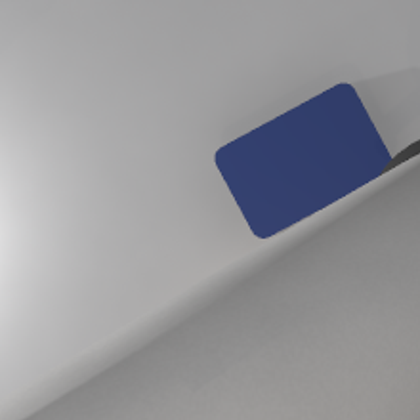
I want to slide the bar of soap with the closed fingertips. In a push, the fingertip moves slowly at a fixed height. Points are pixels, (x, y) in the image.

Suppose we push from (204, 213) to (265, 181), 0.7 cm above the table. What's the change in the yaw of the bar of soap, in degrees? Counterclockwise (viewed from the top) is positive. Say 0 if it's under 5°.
0
